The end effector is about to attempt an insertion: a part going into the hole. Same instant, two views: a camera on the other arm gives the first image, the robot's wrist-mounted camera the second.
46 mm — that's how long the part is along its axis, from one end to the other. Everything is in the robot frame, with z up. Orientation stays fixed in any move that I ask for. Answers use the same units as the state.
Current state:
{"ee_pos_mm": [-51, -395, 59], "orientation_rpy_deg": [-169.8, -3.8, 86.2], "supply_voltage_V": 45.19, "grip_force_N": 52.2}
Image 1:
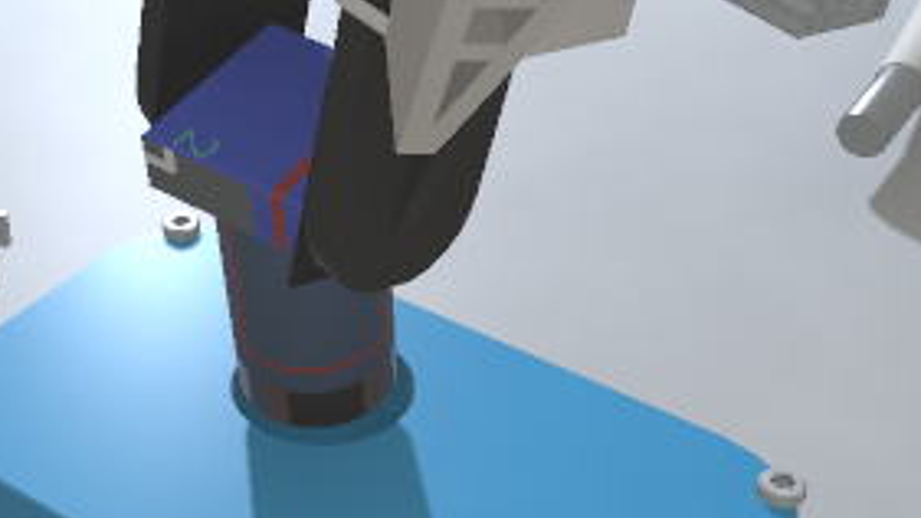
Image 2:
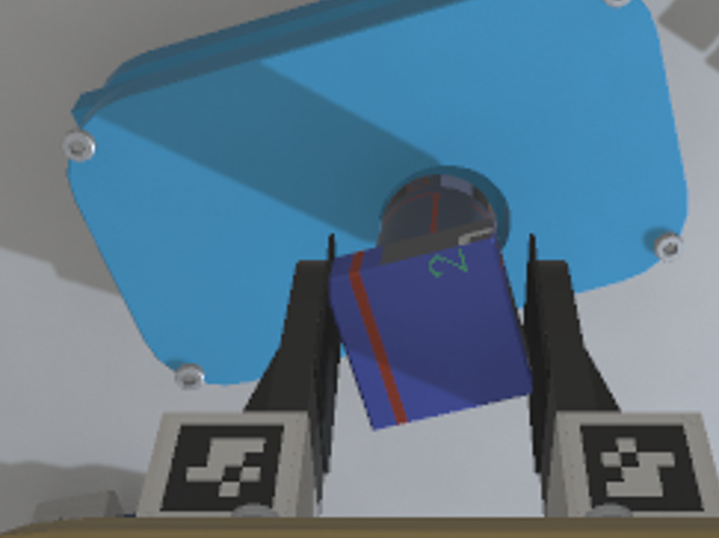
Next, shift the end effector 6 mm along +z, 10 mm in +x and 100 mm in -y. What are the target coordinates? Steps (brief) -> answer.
Now at [-51, -395, 59]
Move by [10, -100, 6]
x: -51 + 10 = -41
y: -395 - 100 = -495
z: 59 + 6 = 65
Answer: [-41, -495, 65]
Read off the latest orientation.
[-169.8, -3.8, 86.2]
